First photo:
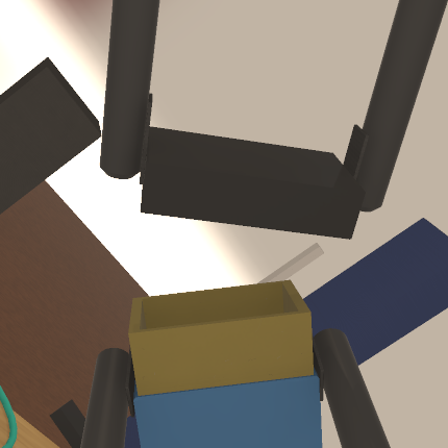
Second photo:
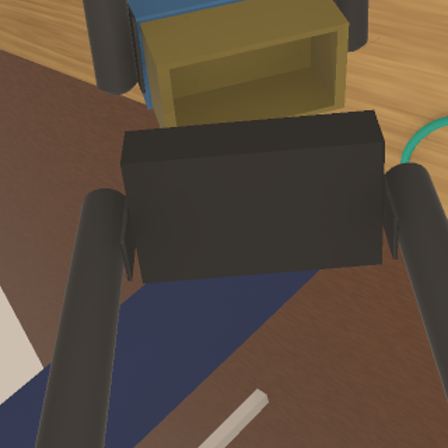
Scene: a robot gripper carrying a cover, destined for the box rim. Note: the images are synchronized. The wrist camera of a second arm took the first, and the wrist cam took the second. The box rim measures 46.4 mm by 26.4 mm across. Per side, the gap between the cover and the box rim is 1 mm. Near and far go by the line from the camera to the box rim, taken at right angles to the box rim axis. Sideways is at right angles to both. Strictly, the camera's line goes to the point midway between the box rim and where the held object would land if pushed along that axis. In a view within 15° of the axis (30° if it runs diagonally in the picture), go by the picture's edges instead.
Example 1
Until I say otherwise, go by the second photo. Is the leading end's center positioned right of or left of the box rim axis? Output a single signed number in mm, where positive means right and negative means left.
-9.8

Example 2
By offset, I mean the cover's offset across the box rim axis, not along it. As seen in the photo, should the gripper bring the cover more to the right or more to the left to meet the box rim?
It should bring it more to the right.

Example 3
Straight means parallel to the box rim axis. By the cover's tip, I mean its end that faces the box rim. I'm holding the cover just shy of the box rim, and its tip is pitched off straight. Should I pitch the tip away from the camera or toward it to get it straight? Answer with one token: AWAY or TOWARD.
TOWARD

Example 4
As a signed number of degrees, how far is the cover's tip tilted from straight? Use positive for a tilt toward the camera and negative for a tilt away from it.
-14°

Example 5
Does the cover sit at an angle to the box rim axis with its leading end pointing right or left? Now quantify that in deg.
Right, 11°

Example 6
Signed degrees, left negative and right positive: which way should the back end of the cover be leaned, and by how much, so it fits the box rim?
+11°

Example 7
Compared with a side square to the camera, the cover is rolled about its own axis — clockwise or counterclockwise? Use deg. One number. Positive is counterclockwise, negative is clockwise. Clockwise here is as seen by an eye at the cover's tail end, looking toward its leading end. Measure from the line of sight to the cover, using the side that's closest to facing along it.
-1

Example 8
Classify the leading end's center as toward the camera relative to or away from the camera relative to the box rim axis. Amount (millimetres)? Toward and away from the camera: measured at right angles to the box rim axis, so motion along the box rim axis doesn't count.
Away, 0.3 mm
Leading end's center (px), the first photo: (240, 202)
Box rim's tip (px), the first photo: (215, 304)
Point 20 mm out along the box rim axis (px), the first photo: (208, 233)
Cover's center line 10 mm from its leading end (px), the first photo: (247, 166)
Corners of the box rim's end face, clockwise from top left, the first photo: (132, 298), (290, 279), (311, 312), (128, 333)
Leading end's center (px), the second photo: (253, 181)
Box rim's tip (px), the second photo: (256, 88)
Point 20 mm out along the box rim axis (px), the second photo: (284, 142)
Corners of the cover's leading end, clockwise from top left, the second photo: (124, 130), (373, 108), (372, 227), (145, 246)
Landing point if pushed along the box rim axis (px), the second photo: (220, 107)
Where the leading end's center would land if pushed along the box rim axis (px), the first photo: (248, 296)

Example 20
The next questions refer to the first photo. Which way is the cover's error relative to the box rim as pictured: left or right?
Right

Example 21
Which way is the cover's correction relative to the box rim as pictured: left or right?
Left
